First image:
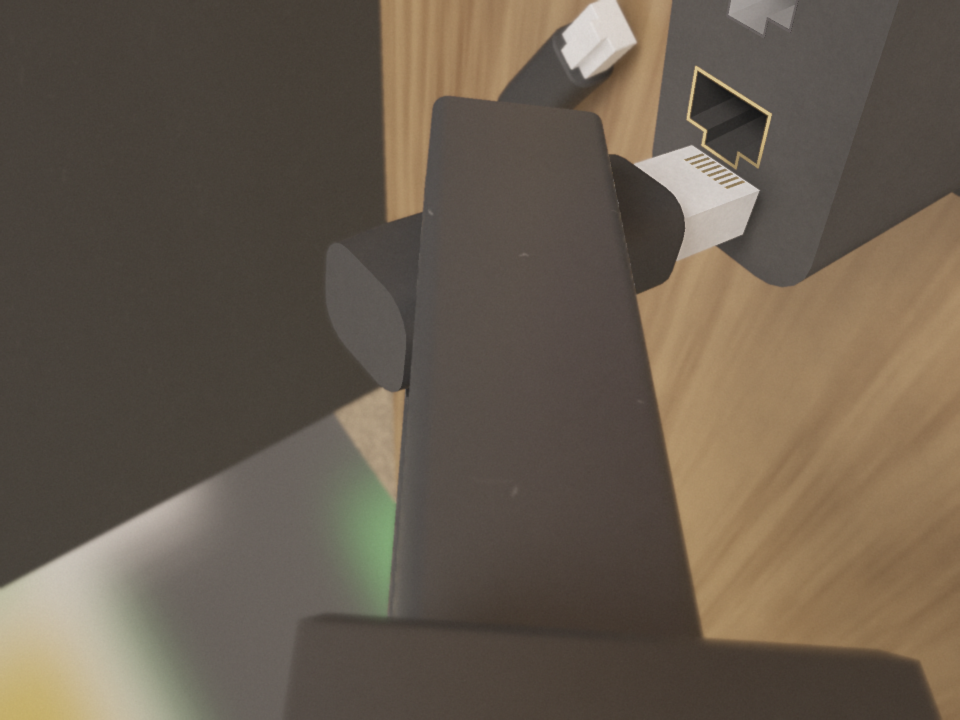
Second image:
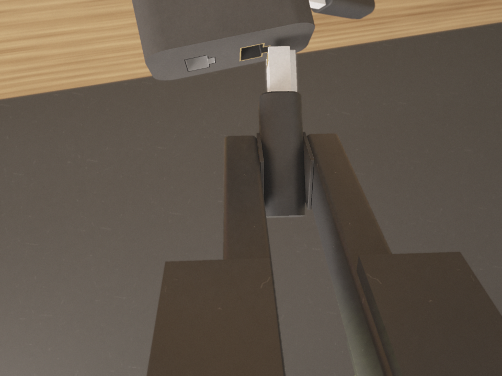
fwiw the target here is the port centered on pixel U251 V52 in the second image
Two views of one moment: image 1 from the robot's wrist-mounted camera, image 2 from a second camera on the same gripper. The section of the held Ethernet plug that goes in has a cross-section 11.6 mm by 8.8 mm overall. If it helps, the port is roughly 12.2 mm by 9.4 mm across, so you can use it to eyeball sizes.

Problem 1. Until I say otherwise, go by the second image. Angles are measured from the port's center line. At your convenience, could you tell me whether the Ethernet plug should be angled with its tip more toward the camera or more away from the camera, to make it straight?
Toward

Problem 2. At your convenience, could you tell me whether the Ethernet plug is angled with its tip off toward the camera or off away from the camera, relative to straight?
Away

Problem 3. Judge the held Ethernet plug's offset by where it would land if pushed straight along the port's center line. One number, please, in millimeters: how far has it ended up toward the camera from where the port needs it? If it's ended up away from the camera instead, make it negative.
+2 mm

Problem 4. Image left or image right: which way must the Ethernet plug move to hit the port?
Image left

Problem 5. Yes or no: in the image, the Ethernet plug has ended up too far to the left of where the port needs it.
No

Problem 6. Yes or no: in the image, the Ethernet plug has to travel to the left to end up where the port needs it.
Yes

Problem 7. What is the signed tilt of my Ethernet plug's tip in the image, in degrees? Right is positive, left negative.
10°

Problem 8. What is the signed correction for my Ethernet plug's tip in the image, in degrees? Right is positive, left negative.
-10°

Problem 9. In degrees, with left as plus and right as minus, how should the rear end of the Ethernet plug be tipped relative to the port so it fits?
-10°
